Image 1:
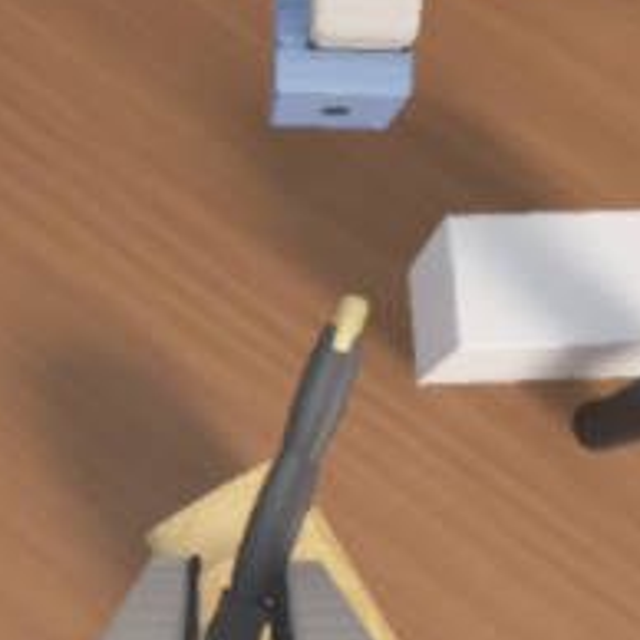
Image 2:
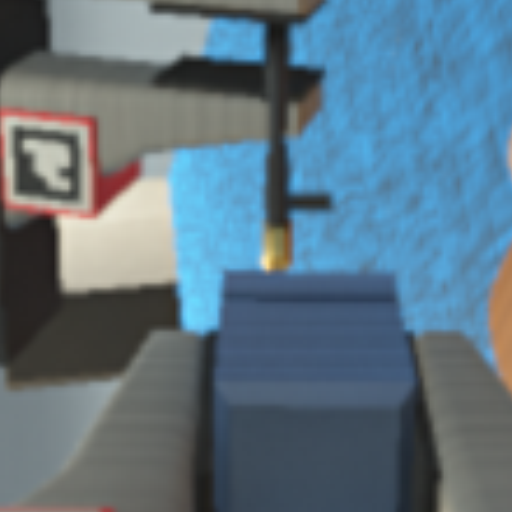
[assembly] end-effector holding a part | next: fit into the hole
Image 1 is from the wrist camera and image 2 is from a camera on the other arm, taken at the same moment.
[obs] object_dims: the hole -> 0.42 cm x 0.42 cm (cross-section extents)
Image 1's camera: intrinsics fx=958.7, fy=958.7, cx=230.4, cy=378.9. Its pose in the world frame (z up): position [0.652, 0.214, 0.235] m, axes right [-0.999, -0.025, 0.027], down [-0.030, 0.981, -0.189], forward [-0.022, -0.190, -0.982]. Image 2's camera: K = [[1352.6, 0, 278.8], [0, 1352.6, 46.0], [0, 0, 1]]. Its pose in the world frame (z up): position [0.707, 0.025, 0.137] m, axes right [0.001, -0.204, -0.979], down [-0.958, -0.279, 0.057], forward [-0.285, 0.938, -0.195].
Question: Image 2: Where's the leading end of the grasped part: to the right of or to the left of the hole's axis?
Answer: Left

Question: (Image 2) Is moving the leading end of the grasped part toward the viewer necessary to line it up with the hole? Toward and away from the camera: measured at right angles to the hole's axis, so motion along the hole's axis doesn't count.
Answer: Yes

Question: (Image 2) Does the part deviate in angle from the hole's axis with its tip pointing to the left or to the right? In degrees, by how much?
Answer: Left, 1°

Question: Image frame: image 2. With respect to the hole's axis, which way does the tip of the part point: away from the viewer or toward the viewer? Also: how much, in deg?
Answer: Away, 18°

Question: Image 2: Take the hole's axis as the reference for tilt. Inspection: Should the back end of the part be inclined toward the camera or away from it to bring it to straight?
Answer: The back end should be inclined 18° away from the camera.
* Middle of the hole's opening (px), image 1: [335, 111]
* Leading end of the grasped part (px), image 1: [357, 298]
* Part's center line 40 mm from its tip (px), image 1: [259, 566]
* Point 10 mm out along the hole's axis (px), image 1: [332, 181]
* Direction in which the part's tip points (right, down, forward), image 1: [0.34, -0.94, 0.00]
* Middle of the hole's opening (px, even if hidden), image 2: [307, 346]
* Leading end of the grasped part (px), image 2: [278, 265]
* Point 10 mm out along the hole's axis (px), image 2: [305, 302]
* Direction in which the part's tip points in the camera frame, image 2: [0.00, 0.57, -0.82]
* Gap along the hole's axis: 26.8 mm
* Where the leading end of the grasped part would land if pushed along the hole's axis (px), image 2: [279, 375]
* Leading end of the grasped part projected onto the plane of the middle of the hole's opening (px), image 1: [363, 106]

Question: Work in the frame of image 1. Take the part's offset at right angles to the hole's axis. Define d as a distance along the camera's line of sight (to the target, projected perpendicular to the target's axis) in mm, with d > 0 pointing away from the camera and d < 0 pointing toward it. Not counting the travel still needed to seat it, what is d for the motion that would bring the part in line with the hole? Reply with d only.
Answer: 2.5

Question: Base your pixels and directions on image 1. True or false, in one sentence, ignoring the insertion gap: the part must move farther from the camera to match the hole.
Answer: True, it must move farther from the camera.

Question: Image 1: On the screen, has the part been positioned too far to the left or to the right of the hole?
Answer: It has been positioned too far to the right.

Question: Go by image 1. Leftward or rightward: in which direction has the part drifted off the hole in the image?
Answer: Rightward
